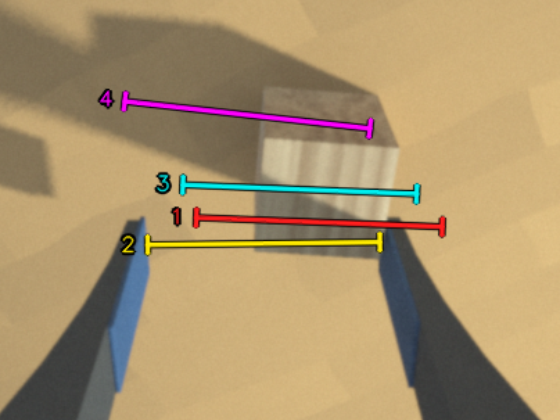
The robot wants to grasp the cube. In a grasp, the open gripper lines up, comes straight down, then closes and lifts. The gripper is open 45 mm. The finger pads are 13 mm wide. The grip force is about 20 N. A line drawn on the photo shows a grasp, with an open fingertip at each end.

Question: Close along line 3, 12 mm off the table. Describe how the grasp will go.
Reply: It's held firmly, and lifts cleanly.
